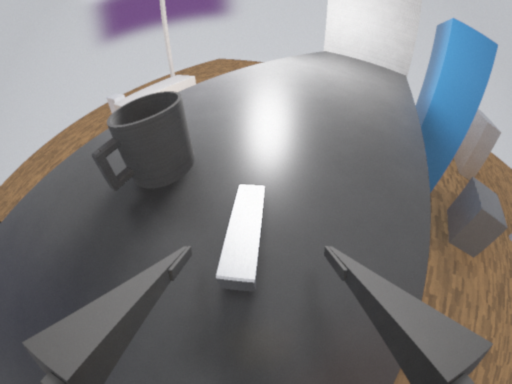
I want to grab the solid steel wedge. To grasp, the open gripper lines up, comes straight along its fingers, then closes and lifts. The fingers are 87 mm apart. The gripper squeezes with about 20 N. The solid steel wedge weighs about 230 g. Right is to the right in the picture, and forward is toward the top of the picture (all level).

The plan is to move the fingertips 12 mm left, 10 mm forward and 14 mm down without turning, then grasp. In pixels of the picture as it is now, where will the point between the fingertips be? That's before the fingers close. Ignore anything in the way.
(241, 248)

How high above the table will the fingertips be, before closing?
8 mm

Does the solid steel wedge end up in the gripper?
Yes
